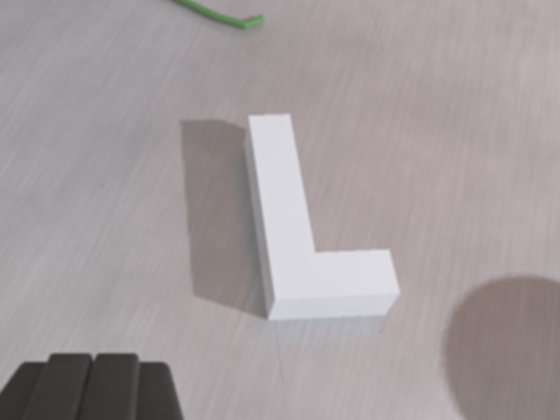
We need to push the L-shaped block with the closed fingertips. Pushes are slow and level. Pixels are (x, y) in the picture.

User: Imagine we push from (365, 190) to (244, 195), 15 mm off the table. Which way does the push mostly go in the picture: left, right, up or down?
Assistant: left

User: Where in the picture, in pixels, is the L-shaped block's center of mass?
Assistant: (296, 229)

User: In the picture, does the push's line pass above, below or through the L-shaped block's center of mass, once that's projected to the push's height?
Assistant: Above it

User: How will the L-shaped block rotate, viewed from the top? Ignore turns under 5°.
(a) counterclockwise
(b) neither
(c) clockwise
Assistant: a
